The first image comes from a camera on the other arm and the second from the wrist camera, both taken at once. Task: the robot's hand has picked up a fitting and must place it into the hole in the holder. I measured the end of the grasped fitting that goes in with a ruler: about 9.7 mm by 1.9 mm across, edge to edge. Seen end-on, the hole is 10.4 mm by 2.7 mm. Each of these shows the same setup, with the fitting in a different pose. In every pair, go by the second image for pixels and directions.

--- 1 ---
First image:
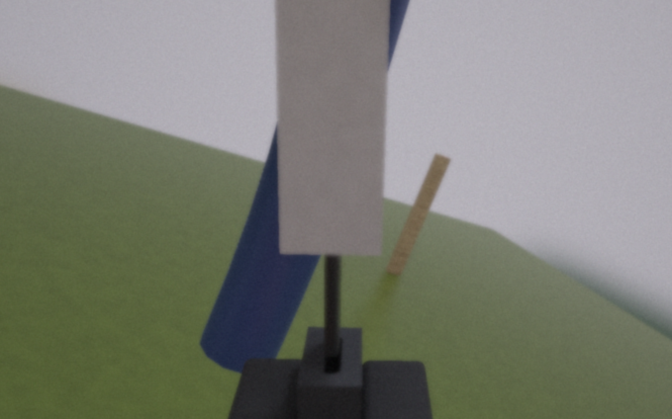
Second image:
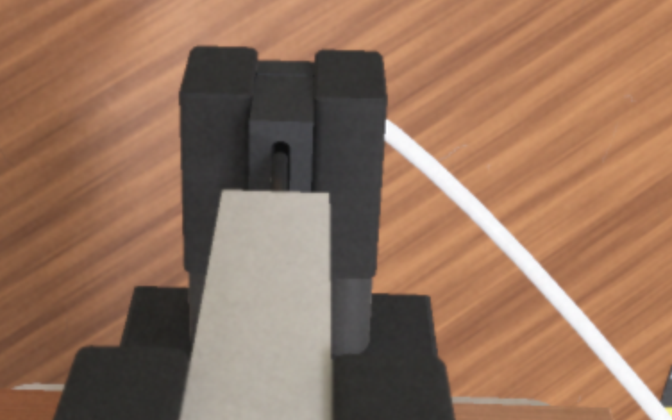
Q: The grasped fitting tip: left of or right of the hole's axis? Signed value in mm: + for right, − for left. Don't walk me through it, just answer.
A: 0.0
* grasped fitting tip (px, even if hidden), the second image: (279, 184)
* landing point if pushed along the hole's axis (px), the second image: (280, 176)
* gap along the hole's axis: 2.3 mm

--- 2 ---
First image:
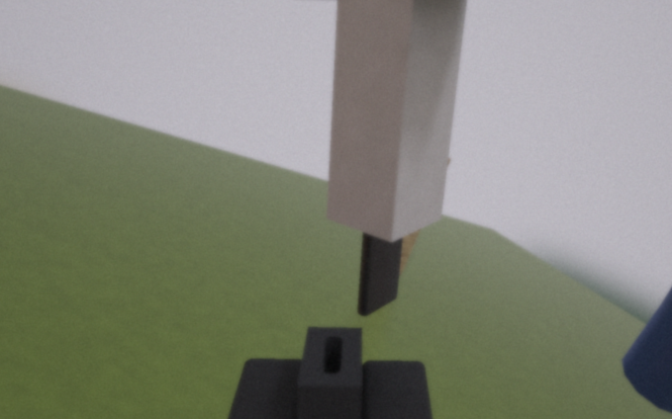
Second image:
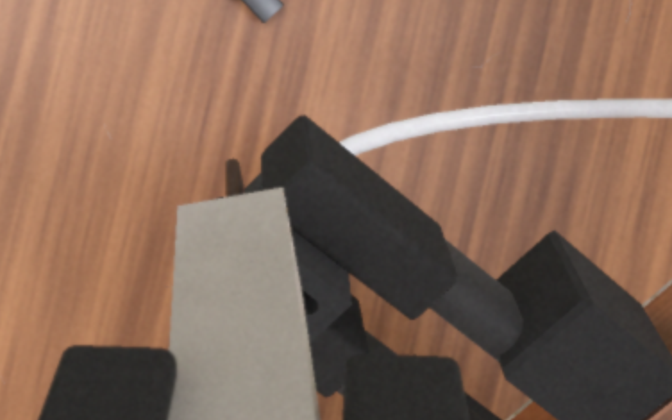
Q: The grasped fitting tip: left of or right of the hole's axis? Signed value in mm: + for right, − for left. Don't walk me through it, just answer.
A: -7.7
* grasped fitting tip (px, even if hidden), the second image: (237, 189)
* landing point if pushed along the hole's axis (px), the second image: (237, 188)
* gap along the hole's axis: 0.3 mm

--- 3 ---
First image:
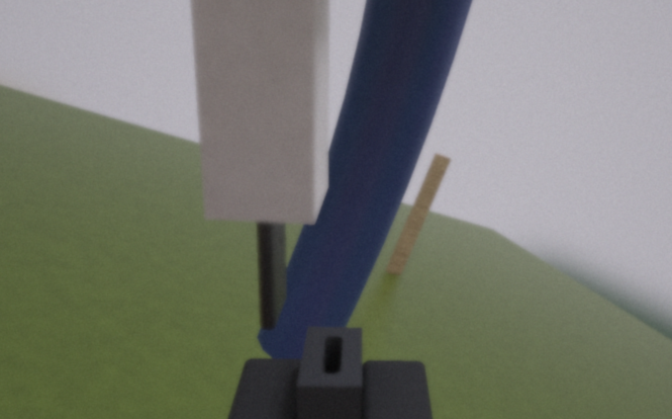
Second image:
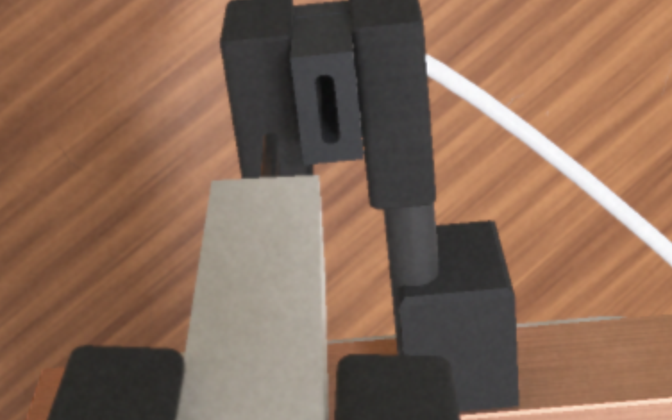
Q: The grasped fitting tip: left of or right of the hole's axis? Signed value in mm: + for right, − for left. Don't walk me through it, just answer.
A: -7.1
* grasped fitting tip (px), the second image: (273, 163)
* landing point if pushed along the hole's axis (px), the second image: (275, 137)
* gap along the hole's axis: 8.2 mm

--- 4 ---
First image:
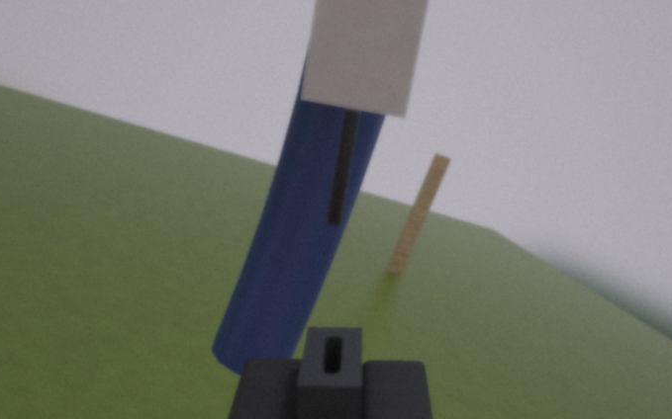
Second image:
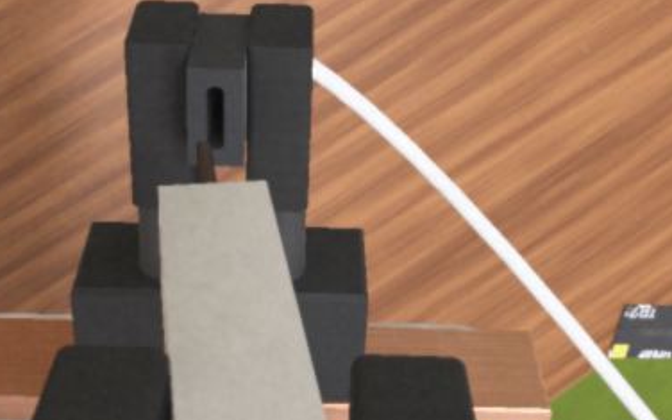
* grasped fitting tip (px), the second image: (203, 171)
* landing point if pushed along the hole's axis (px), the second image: (215, 106)
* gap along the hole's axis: 20.2 mm

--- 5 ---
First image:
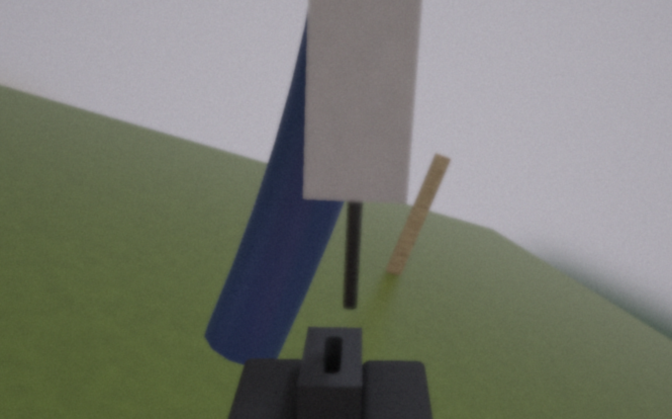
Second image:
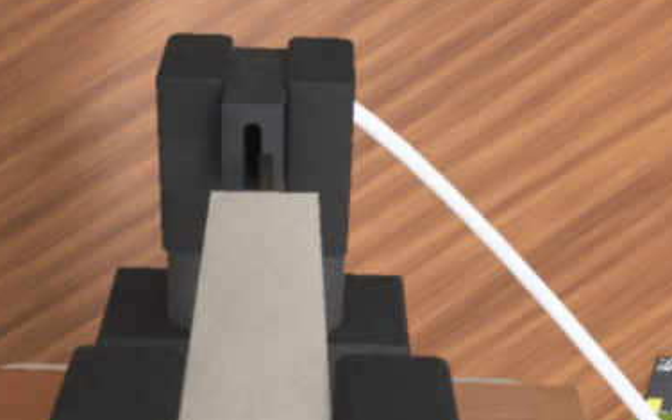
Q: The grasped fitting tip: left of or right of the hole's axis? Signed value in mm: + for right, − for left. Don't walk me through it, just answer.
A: 2.4
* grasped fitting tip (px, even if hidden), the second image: (266, 184)
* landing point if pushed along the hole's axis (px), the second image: (269, 155)
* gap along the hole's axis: 9.1 mm
